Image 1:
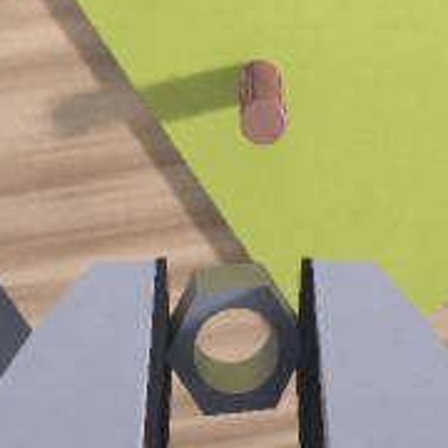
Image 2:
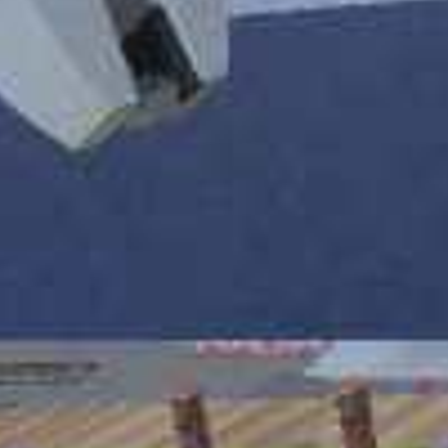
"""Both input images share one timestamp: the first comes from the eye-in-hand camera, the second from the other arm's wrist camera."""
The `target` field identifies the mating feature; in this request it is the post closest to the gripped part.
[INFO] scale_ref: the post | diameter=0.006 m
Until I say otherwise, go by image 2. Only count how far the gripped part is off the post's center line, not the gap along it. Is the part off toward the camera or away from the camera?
away from the camera
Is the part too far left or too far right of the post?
right
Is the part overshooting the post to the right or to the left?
right
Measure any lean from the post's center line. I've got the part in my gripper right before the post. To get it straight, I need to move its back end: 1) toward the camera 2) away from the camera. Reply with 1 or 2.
2
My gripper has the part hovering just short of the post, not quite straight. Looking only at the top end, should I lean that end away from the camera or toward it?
Away from the camera.
